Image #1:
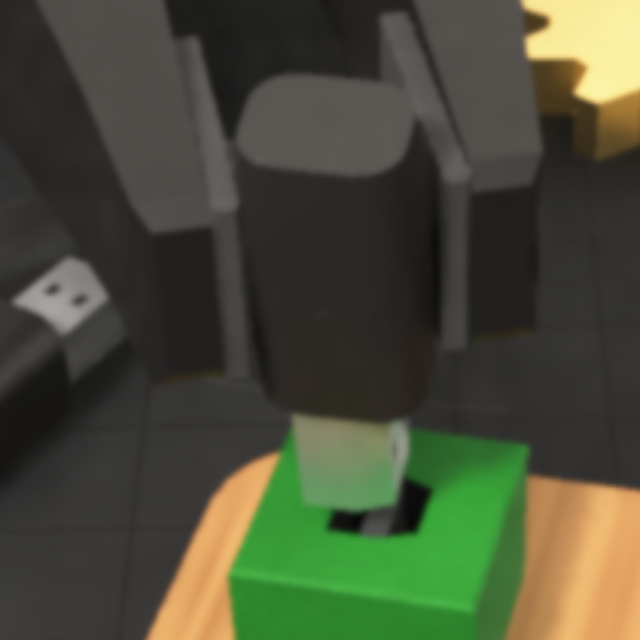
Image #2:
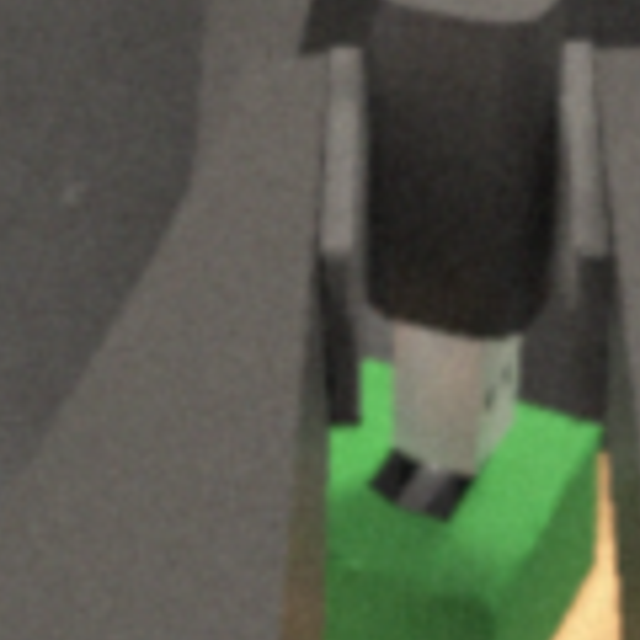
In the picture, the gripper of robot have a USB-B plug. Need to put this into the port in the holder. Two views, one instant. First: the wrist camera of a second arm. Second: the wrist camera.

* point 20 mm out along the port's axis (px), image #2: x=419, y=270
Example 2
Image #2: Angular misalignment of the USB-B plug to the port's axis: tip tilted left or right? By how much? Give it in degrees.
left, 4 degrees
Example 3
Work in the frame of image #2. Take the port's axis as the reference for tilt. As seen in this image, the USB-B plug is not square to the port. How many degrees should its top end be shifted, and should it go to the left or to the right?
4 degrees, to the left
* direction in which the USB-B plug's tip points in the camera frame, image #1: [0.04, 0.54, 0.84]
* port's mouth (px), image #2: x=426, y=474
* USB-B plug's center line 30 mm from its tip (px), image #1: x=333, y=197
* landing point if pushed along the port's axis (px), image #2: x=450, y=474
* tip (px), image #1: x=358, y=473
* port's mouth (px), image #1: x=381, y=504
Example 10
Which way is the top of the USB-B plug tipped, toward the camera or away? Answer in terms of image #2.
away
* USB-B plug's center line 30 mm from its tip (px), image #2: x=466, y=77
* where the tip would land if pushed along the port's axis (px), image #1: x=359, y=507
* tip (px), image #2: x=449, y=439
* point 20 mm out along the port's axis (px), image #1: x=375, y=303
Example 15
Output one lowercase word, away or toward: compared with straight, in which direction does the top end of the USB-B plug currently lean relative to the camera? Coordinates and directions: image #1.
toward
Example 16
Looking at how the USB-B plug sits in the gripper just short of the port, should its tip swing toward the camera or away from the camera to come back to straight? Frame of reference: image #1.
Its tip should swing 11° toward the camera.
